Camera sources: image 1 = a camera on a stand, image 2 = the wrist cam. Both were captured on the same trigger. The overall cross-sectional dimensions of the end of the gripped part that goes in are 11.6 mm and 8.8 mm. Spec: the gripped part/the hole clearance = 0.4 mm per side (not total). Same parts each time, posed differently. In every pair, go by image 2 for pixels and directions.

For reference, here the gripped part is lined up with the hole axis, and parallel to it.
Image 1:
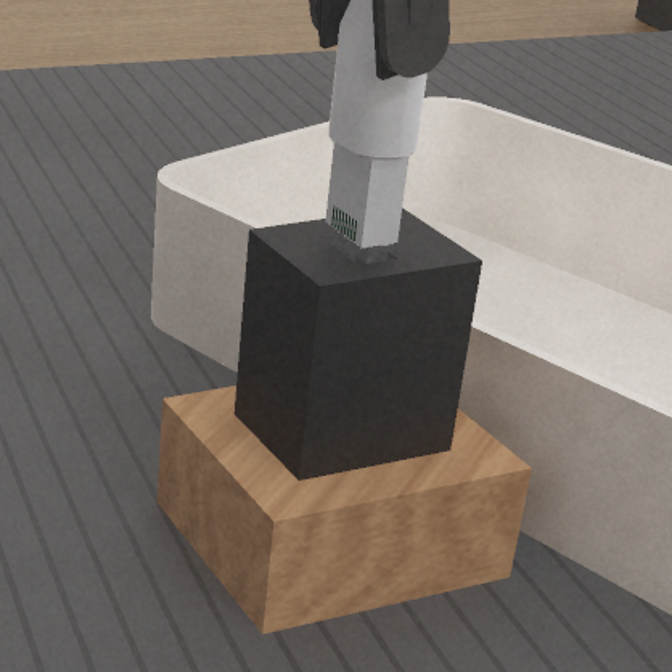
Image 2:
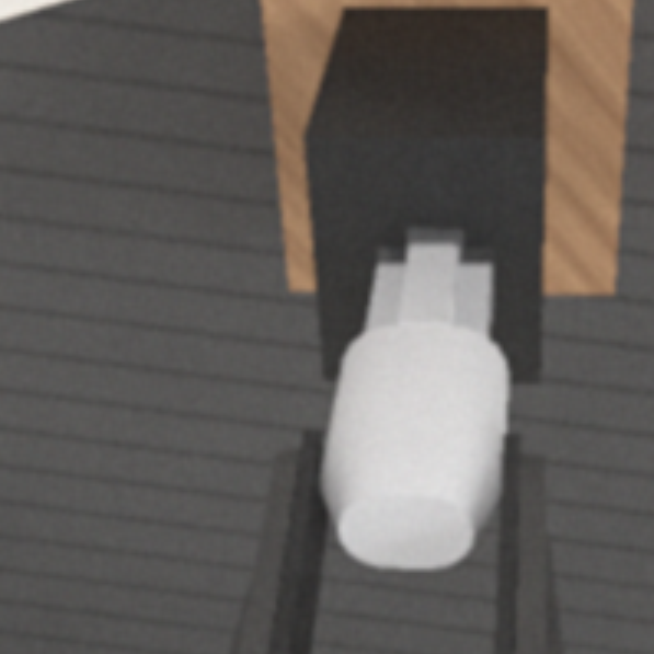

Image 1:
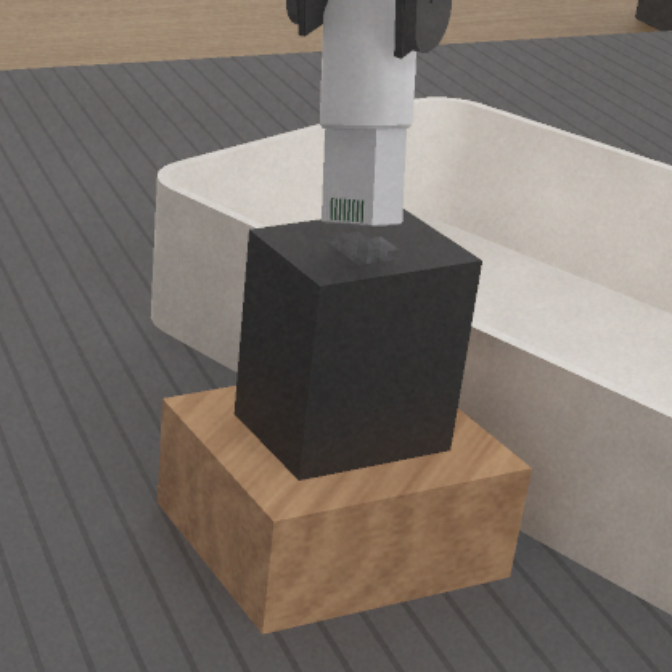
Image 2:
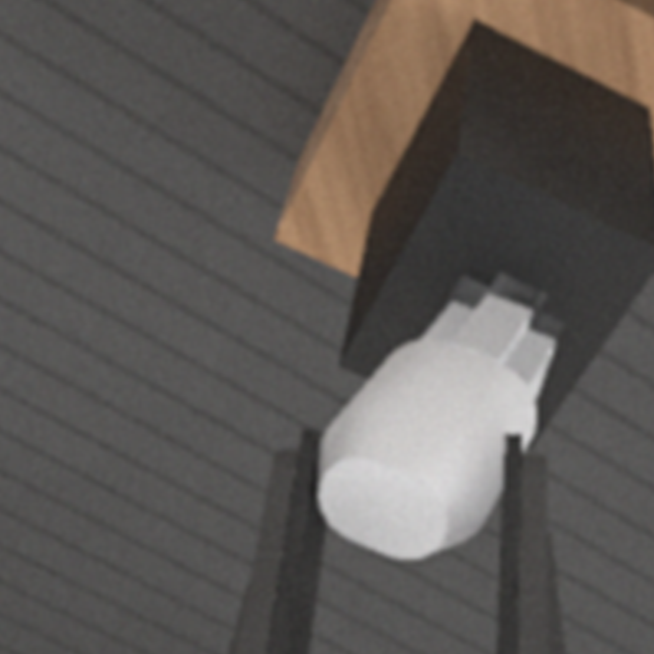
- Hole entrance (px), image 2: (497, 324)
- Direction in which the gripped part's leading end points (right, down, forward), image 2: [0.30, -0.41, 0.86]

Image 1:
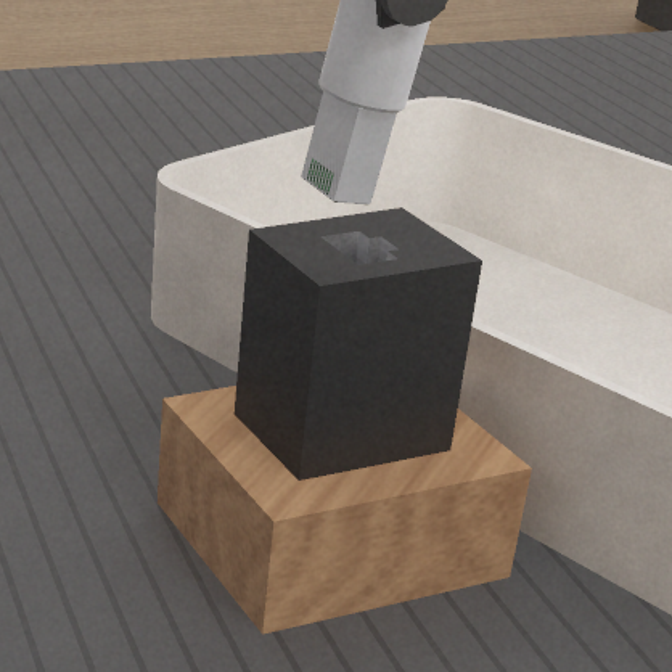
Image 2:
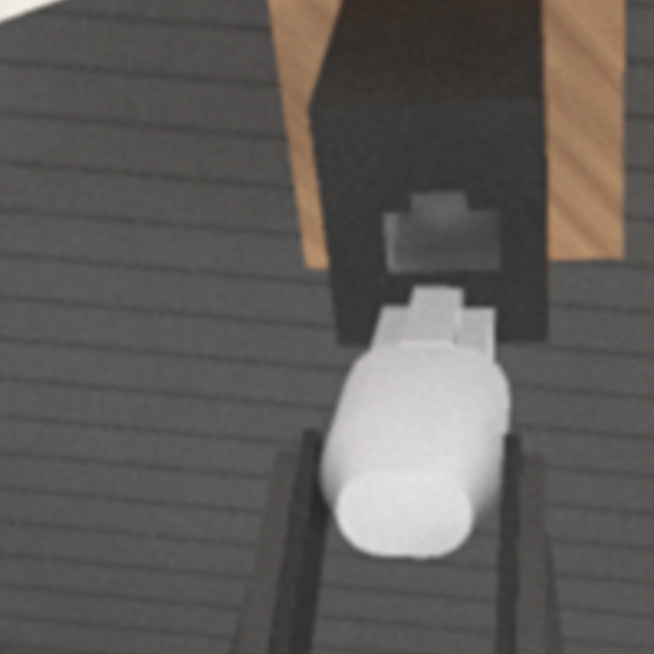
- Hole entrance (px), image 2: (442, 241)
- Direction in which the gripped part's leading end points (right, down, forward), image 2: [0.09, -0.46, 0.88]

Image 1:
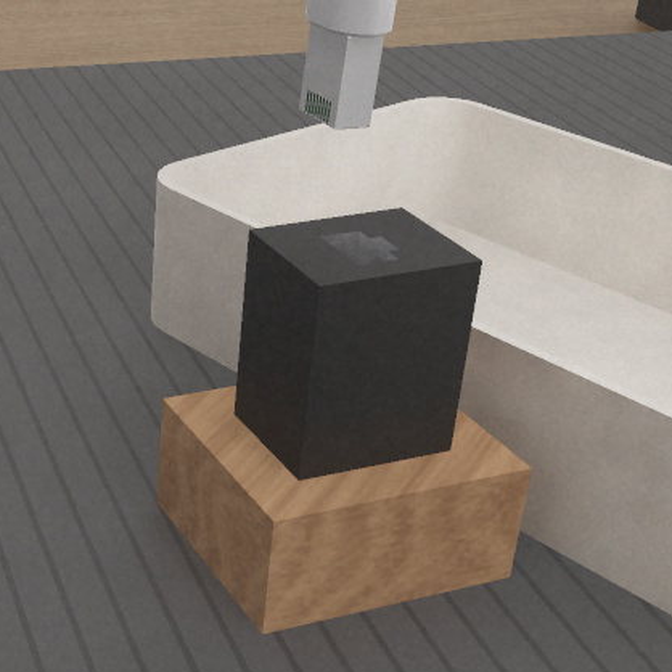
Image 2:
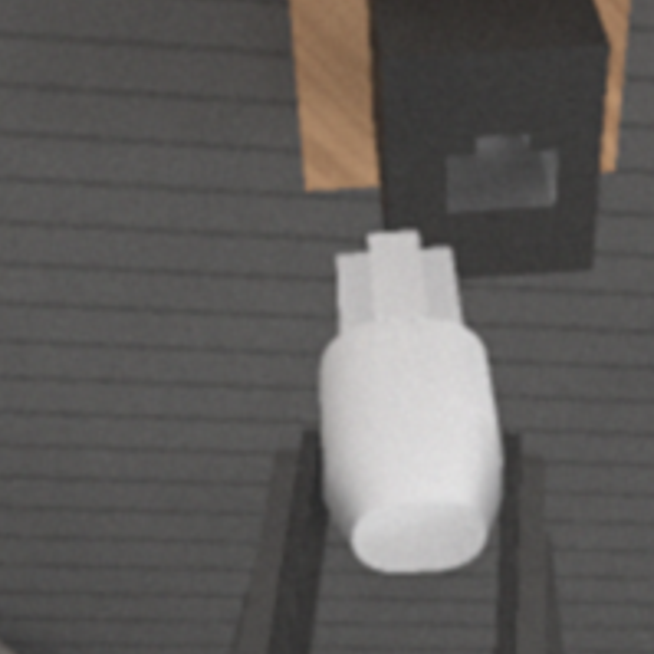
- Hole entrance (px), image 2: (501, 181)
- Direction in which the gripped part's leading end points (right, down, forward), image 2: [-0.06, -0.66, 0.75]

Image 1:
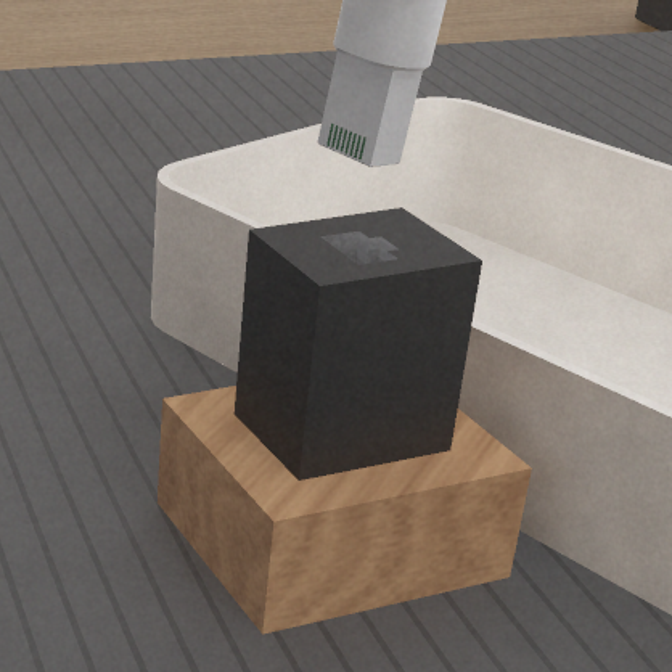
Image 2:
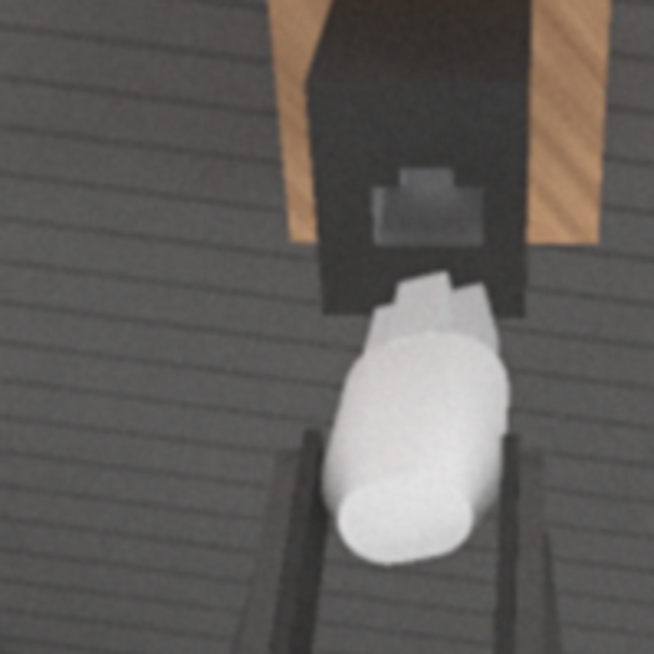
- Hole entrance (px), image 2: (428, 216)
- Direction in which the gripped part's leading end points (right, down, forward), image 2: [0.09, -0.50, 0.86]

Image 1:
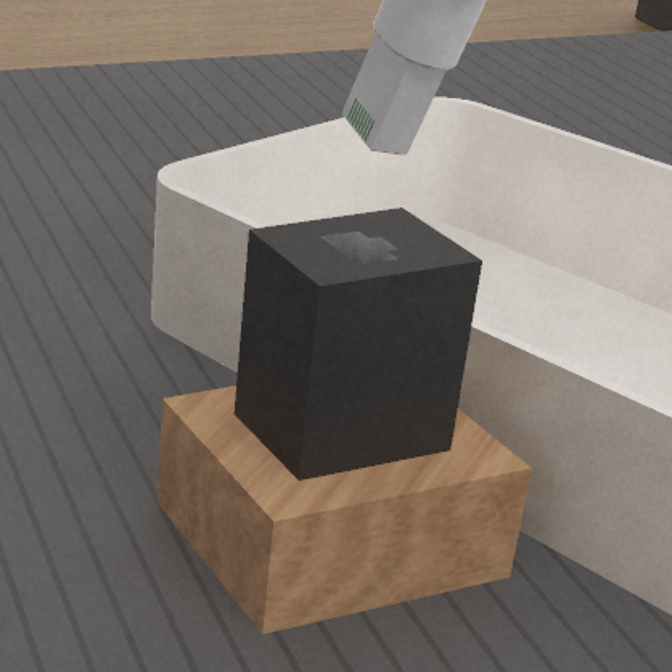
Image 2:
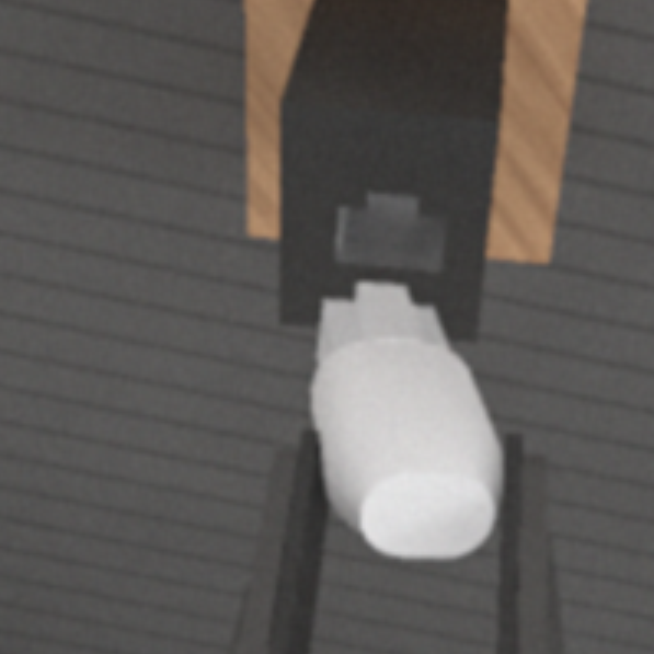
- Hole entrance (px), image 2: (390, 239)
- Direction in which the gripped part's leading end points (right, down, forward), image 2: [-0.13, -0.47, 0.87]
